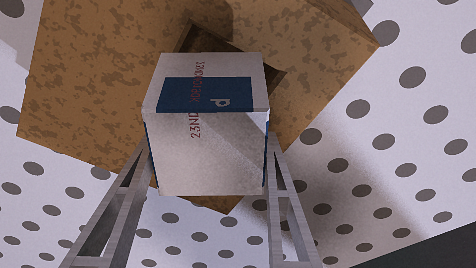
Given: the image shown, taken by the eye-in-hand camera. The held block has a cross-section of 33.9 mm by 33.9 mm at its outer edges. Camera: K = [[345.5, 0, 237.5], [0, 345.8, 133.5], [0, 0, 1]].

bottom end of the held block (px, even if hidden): (213, 94)
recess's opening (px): (214, 88)
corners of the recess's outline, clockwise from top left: (191, 25), (280, 73), (232, 137), (153, 101)
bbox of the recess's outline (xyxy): [153, 25, 280, 137]
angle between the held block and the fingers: 2°
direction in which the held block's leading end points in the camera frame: [-0.01, -0.62, 0.78]
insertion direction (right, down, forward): [0.03, -0.63, 0.77]
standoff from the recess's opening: 7 mm
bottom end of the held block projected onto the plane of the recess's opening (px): (215, 83)
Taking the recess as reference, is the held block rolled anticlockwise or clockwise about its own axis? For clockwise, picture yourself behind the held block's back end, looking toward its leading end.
anticlockwise
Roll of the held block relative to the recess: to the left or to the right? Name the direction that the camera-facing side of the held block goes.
left
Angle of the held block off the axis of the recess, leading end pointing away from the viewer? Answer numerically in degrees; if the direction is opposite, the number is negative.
+1
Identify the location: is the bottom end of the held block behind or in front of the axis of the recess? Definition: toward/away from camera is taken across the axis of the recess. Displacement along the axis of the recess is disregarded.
in front
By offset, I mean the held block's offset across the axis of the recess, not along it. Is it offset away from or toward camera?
Toward
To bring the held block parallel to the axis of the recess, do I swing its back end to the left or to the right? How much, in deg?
left, 2°
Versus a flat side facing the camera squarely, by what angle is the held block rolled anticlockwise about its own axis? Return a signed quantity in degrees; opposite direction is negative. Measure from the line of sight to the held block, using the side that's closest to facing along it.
+6
